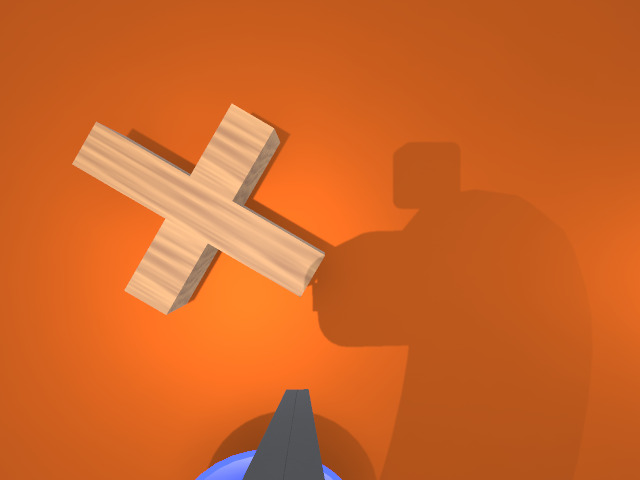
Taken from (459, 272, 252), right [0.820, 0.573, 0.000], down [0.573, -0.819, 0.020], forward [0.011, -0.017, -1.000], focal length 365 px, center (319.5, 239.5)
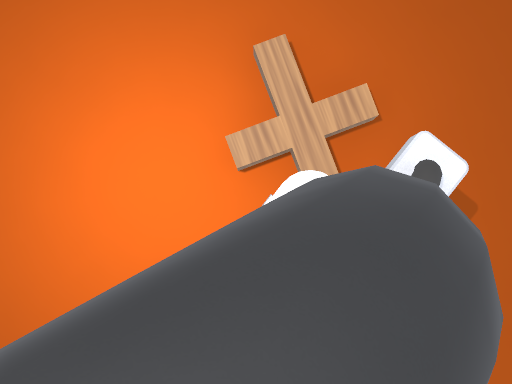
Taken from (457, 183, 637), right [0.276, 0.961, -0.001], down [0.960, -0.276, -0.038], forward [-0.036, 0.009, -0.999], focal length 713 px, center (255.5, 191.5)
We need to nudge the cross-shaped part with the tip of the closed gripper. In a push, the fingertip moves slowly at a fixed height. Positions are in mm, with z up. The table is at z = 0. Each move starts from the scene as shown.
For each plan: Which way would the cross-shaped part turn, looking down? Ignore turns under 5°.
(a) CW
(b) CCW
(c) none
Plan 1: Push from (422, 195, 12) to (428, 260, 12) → b
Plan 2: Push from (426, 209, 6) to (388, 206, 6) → a
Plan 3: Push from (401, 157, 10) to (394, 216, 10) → c
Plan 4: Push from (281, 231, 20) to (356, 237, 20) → c
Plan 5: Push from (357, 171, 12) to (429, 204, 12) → b
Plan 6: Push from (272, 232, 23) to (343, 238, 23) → c
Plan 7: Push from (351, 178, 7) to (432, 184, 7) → b
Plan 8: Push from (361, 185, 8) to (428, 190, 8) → b
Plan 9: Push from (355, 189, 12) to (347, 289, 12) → a
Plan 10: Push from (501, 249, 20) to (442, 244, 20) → c
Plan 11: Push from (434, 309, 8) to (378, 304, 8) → b
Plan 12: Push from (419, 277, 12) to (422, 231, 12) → a
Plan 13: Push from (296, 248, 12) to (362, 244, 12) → c
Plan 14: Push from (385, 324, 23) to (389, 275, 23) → c
